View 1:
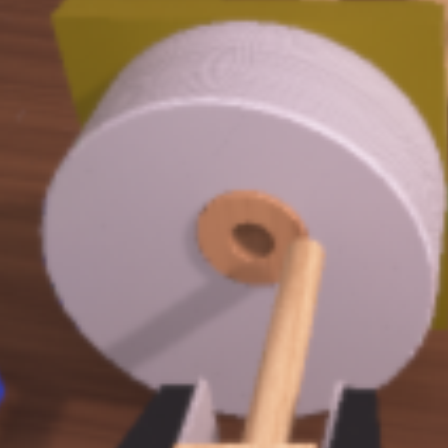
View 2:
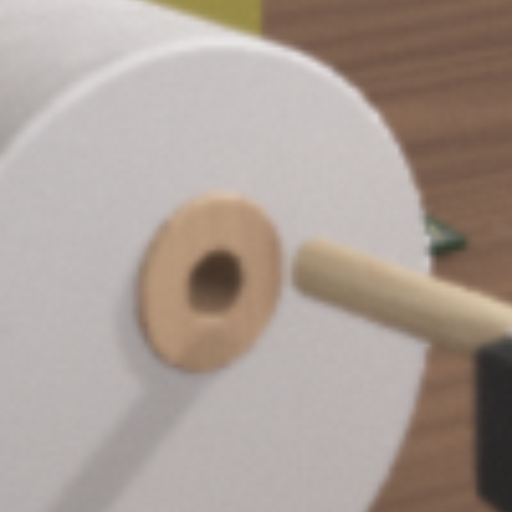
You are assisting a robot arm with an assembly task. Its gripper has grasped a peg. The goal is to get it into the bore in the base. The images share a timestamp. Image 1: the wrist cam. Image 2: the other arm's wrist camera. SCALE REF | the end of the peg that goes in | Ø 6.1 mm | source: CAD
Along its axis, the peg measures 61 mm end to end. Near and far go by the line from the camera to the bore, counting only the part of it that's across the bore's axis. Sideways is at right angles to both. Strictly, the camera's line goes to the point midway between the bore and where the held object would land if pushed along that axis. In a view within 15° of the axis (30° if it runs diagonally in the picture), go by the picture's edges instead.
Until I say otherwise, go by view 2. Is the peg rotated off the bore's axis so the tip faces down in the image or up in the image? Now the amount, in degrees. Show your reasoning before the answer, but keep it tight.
Tip at (313, 267)
20 mm back along its center line: (448, 317)
If it were straight, that would be at (443, 319)
The difference has a component of 3.6 px up in the image
At about 10.39 px/mm, that's 3.6 / 10.39 = 0.3 mm
Its back end leans asin(0.3 / 20) = 1° that way, so its tip points down in the image
Answer: 1 degree down
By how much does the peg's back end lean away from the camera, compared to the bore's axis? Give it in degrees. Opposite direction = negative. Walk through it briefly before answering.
Tip at (313, 267)
20 mm back along its center line: (448, 317)
If it were straight, that would be at (443, 319)
The difference has a component of 4.0 px away from the camera
At about 7.24 px/mm, that's 4.0 / 7.24 = 0.6 mm
Its back end leans asin(0.6 / 20) = 2° that way, so its tip points towards the camera
Answer: 2
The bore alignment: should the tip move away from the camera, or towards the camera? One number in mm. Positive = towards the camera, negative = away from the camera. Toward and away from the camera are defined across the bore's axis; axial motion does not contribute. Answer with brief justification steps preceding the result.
View 2: tip at (313, 267), bore at (215, 285)
View 1: tip at (305, 254), bore at (252, 242)
Let g be the gap along the axis, d the offset away from view 2's camera, and s the offset downward in view 2
s ≈ -5.5 mm
In view 2 it looks 8.4 mm out along the axis: 0.66 g + 0.75 d + 0.01 s = 8.4
In view 1 it looks 8.6 mm across the axis (right is positive): 0.99 d - 0.15 s = 8.6
Solving: g = 3.9 mm, d = 7.9 mm
Answer: 7.9
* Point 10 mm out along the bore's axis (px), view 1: (239, 277)
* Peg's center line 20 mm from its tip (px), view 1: (289, 331)
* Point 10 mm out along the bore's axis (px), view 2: (277, 311)
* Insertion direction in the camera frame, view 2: [-0.64, -0.36, 0.68]
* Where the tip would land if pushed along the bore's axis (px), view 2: (289, 257)
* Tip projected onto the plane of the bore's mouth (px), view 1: (309, 240)
